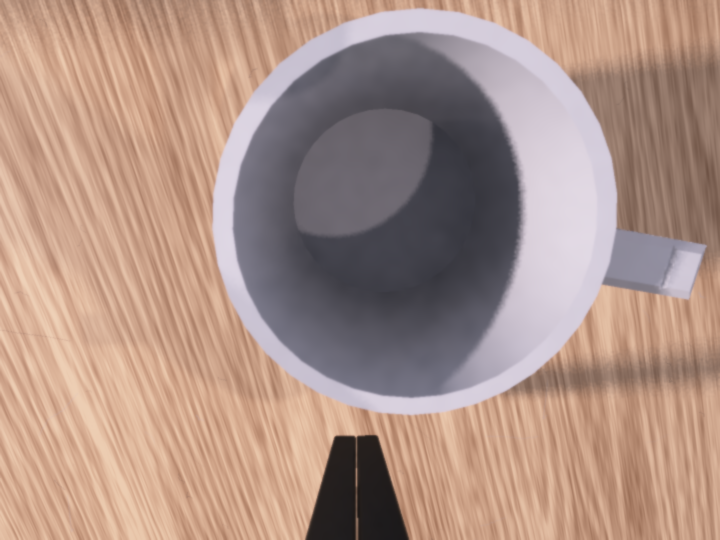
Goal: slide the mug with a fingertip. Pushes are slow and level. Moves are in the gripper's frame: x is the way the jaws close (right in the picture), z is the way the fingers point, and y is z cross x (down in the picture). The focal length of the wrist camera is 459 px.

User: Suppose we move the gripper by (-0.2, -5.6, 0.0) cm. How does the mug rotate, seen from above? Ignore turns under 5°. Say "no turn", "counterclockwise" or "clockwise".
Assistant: clockwise
